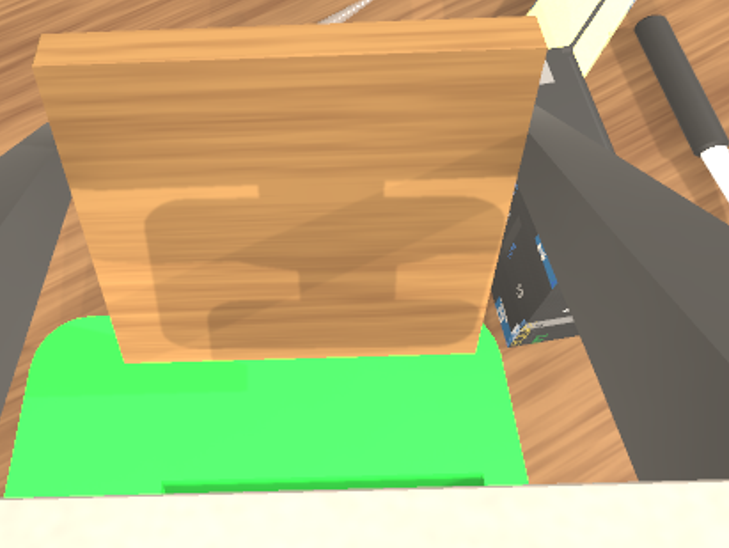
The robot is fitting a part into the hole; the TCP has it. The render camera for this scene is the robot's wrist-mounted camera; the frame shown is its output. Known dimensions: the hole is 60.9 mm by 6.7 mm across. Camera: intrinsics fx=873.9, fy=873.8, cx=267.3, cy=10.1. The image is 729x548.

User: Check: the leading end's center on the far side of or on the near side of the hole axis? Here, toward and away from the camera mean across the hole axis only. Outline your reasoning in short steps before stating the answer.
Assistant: Leading end at (298, 343), hole at (322, 495)
Gap along the axis ≈ 33.4 mm
Pushed straight in, it lands at (301, 427)
Its miss has a component of 68.5 px to the far side
Scale that way ≈ 5.46 px/mm
Offset = 68.5 / 5.46 = 12.5 mm
Final answer: far side

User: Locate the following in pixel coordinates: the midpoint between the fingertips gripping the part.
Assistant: (290, 133)

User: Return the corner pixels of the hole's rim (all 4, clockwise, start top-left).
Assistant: (161, 480), (482, 472), (489, 511), (158, 519)

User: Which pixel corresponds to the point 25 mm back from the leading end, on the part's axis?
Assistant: (295, 262)

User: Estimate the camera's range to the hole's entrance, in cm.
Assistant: 18.7 cm

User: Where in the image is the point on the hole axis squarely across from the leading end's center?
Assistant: (323, 417)
